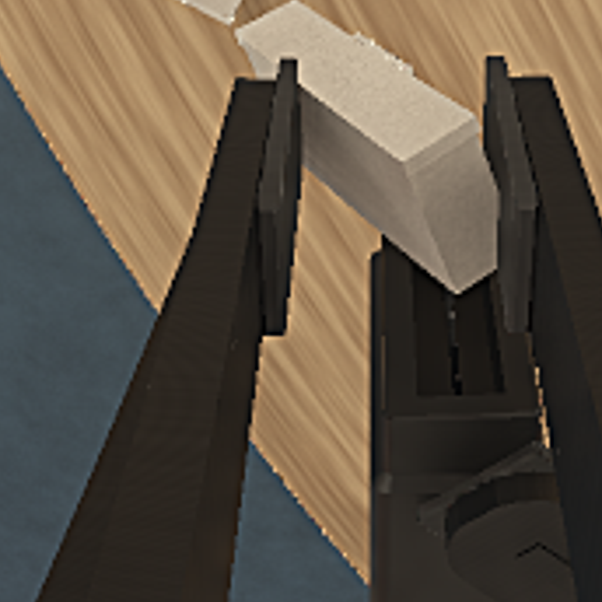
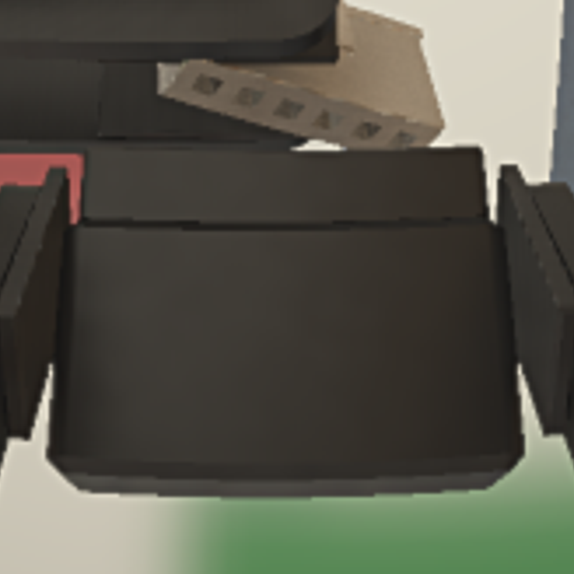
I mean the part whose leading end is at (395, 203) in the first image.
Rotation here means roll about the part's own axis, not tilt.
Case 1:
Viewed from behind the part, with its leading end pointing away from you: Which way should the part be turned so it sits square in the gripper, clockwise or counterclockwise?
clockwise

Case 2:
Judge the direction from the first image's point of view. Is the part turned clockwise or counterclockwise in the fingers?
counterclockwise

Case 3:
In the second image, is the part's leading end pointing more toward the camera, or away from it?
toward
